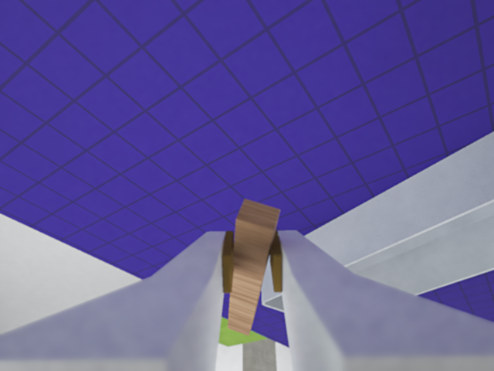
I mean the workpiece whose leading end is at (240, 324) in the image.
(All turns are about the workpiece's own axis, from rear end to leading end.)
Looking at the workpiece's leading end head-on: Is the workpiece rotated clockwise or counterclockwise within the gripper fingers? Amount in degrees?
counterclockwise, 19°
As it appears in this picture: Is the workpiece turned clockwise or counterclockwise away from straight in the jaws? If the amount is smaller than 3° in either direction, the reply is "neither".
clockwise
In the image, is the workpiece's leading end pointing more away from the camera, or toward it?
away
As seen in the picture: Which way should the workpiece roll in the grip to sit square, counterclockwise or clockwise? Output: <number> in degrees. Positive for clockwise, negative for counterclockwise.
-19
